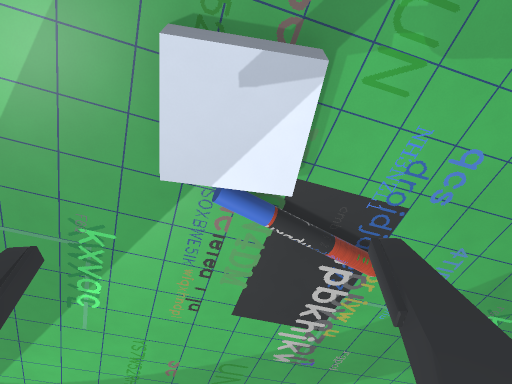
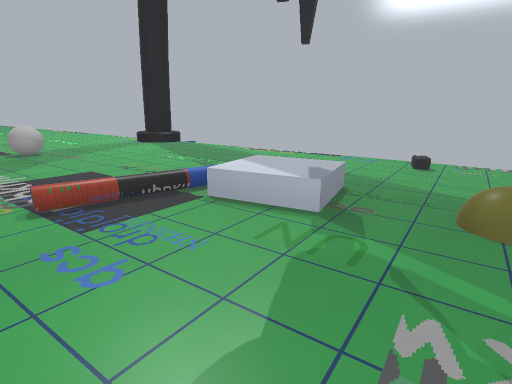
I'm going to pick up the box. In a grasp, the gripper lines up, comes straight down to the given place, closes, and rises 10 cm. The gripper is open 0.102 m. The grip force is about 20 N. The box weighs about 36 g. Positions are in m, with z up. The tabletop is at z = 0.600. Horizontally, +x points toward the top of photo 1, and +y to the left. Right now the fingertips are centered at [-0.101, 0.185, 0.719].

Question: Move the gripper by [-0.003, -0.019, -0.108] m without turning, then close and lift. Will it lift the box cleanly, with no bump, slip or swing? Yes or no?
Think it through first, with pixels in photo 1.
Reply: Open fingertips: [169, 116] and [351, 110]
Their height above the table: 0.011 m
Way in: a finger hits the box at [163, 128].
Answer: No

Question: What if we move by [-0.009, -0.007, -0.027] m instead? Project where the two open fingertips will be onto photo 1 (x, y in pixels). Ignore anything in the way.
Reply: [101, 218] and [364, 211]
